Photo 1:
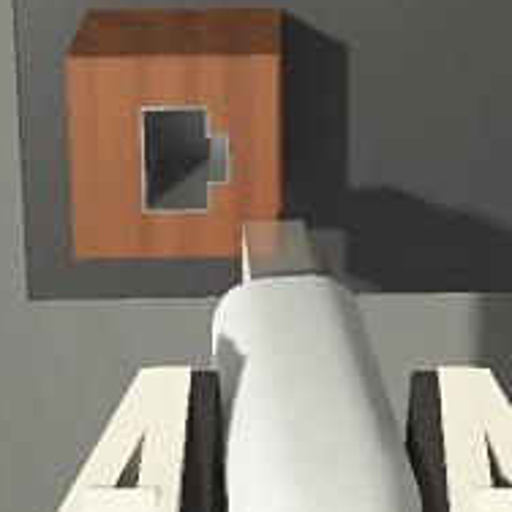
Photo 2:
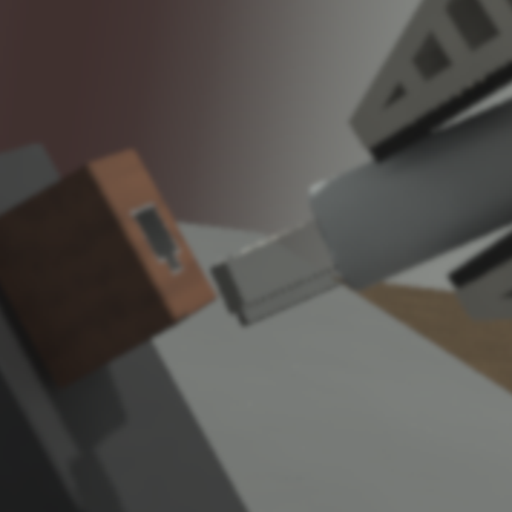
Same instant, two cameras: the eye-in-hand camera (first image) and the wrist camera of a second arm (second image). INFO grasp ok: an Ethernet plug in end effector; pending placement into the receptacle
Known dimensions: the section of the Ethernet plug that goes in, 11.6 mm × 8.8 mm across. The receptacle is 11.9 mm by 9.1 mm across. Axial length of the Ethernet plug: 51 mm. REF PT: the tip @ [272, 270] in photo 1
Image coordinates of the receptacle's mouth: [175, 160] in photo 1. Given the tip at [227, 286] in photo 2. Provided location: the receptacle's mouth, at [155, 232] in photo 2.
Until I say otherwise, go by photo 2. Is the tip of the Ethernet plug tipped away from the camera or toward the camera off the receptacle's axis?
Toward
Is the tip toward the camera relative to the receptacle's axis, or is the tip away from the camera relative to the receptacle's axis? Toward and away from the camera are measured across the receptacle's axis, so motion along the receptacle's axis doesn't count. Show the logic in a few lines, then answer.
Photo 2: tip at [227, 286], receptacle at [155, 232]
Photo 1: tip at [272, 270], receptacle at [175, 160]
Let g be the gap along the axis, d the offset away from photo 2's camera, and s the offset downward in photo 2
s ≈ 10.7 mm
In photo 2 it looks 4.5 mm out along the axis: 0.97 g + 0.26 d = 4.5
In photo 1 it looks 10.0 mm out along the axis: 0.4 g - 0.9 d - 0.17 s = 10.0
Solving: g = 7.3 mm, d = -9.9 mm
Answer: Toward
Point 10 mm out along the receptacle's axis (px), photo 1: [169, 197]
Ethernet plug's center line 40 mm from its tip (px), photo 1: [318, 497]
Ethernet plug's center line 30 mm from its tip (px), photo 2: [441, 191]
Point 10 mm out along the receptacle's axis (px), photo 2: [219, 196]
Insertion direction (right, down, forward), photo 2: [-0.82, 0.49, 0.29]
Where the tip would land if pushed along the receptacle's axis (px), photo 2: [179, 313]
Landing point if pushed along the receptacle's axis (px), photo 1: [272, 239]
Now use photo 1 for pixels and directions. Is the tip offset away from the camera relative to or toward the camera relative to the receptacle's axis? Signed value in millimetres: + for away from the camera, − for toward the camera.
+8.9
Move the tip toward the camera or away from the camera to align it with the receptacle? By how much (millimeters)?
Toward, 8.9 mm
